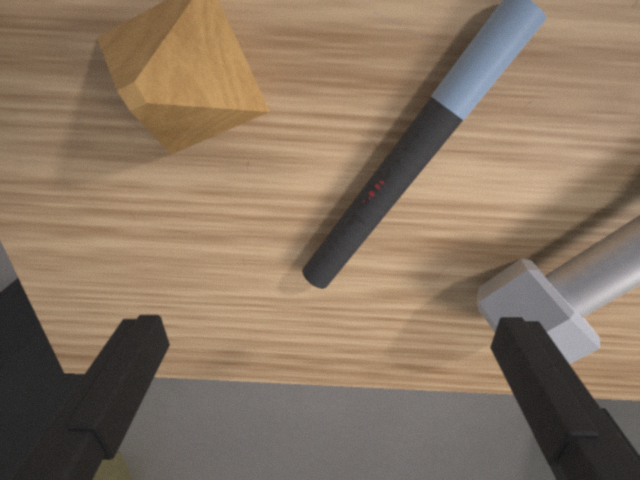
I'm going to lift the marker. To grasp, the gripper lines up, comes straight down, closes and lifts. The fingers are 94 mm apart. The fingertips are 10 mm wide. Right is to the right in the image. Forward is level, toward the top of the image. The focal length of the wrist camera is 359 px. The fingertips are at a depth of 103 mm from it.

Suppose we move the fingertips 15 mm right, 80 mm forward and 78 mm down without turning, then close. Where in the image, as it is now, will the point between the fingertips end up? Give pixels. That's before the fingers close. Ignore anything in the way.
[372, 10]

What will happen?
A finger hits the marker on the way in.

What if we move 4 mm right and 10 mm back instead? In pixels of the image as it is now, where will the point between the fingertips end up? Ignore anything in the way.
[339, 355]

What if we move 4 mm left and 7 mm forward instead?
[314, 313]
